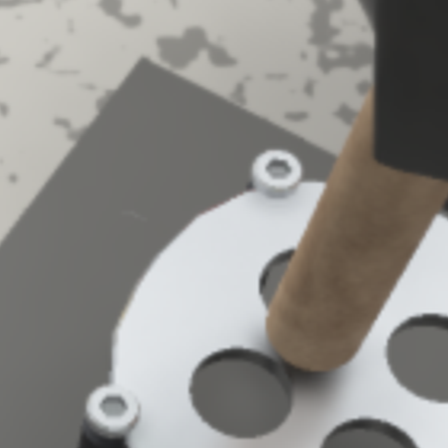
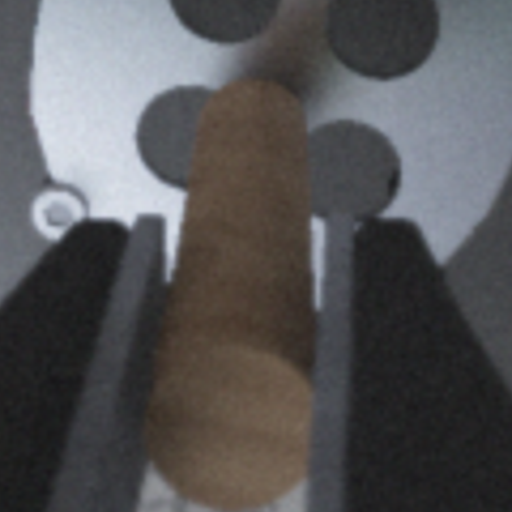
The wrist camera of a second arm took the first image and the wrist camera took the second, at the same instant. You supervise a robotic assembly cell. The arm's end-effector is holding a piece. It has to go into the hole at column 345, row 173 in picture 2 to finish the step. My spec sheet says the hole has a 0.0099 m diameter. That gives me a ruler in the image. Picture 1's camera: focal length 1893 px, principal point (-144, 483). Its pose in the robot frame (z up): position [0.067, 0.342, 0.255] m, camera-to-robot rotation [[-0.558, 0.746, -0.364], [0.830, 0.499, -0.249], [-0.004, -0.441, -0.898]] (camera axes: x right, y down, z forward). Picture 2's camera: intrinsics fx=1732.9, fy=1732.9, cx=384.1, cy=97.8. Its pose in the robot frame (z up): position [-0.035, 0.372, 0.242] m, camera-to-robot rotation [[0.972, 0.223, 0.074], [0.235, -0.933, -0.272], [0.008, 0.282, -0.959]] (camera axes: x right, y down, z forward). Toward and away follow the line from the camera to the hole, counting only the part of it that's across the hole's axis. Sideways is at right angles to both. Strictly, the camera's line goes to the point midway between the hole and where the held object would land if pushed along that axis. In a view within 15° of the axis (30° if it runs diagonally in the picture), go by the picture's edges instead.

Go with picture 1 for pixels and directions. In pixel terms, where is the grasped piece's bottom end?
(314, 327)

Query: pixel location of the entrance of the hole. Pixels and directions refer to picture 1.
(241, 392)

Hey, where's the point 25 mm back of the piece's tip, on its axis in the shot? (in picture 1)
(386, 188)

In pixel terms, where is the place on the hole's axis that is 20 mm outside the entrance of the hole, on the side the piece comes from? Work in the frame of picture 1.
(282, 279)

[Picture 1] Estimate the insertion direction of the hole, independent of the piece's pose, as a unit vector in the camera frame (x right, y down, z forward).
[0.00, 0.44, 0.90]

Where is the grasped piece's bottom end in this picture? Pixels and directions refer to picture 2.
(252, 130)

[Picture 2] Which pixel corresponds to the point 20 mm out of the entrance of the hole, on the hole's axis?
(342, 257)

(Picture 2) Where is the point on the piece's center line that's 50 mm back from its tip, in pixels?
(238, 355)

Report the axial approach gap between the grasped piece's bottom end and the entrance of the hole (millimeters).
2 mm

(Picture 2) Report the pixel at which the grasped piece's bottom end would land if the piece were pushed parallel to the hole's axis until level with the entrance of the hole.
(254, 123)

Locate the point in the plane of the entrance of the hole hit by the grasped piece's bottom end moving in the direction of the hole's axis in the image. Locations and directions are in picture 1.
(309, 339)

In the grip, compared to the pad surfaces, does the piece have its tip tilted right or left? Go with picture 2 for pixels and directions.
left

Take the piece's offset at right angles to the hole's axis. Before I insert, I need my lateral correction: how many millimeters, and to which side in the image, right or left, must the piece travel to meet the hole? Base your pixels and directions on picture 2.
9 mm, right

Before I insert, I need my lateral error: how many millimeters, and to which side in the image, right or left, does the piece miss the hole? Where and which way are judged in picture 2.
9 mm, left

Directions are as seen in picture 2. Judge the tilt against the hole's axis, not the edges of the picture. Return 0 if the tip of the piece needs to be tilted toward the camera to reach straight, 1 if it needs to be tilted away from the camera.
0

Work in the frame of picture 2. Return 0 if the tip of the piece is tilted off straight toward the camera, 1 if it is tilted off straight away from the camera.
1

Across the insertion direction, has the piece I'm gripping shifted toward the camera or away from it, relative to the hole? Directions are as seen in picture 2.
It has shifted toward the camera.

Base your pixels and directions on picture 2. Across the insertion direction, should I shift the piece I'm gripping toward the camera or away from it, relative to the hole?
I should shift it away from the camera.

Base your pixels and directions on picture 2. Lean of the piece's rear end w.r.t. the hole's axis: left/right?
right

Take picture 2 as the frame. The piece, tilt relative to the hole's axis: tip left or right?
left

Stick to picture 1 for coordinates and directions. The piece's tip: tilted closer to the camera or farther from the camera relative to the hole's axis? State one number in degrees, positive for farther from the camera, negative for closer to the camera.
3
